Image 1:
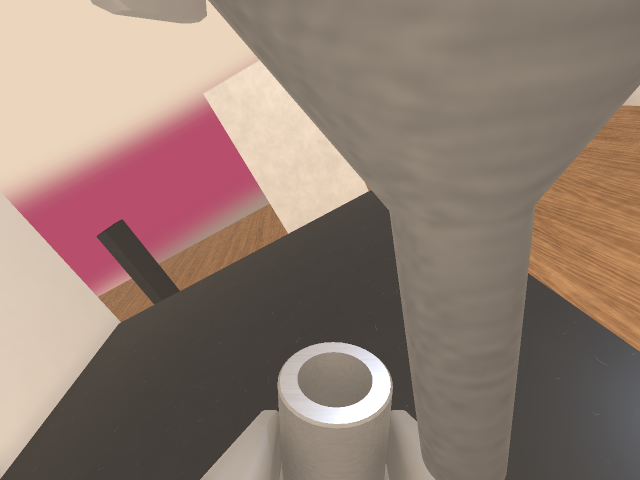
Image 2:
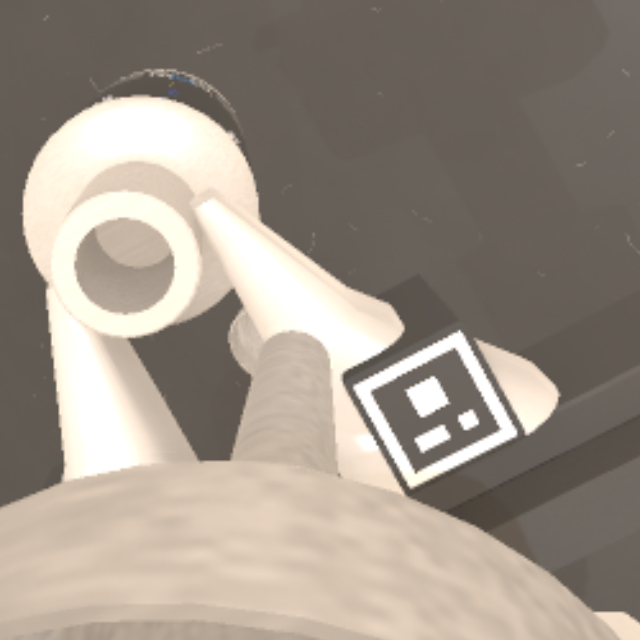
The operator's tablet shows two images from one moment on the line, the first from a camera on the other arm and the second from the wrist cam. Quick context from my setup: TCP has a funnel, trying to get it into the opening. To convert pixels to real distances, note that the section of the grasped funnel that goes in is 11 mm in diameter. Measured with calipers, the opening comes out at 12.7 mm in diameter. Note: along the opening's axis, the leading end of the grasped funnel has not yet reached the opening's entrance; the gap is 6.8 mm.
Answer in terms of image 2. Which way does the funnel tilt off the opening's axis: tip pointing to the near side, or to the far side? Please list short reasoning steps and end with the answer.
Tip at [293, 364]
30 mm back along its center line: [278, 521]
If it were straight, that would be at [325, 501]
The difference has a component of 23.2 px to the far side
At about 10.32 px/mm, that's 23.2 / 10.32 = 2.2 mm
Its tail end leans asin(2.2 / 30) = 4° that way, so its tip points to the near side
Answer: near side

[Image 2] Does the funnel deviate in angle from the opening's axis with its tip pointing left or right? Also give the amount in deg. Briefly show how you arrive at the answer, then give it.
Tip at [293, 364]
30 mm back along its center line: [278, 521]
If it were straight, that would be at [325, 501]
The difference has a component of 45.8 px left
At about 11.33 px/mm, that's 45.8 / 11.33 = 4.0 mm
Its tail end leans asin(4.0 / 30) = 8° that way, so its tip points right
Answer: right, 8°

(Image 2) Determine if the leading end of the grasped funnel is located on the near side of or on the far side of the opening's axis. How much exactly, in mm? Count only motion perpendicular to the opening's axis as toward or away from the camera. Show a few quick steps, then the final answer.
Image 2: tip at [293, 364], opening at [124, 266]
Image 1: tip at [462, 454], opening at [334, 377]
Let g be the gap along the axis, d the offset away from image 2's camera, and s the offset to the right in image 2
s ≈ 21.1 mm
In image 2 it looks 5.1 mm out along the axis: 0.31 g + 0.91 d - 0.29 s = 5.1
In image 1 it looks -7.4 mm out along the axis: 0.74 g - 0.6 d - 0.31 s = -7.4
Solving: g = 6.9 mm, d = 10.0 mm
Answer: far side, 10.0 mm
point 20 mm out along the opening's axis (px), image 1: [336, 270]
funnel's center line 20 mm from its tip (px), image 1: [459, 298]
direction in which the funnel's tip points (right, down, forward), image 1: [0.16, 0.93, 0.34]
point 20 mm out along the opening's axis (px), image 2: [106, 322]
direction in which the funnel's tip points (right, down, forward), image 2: [0.14, -0.26, 0.96]
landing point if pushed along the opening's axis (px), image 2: [289, 342]
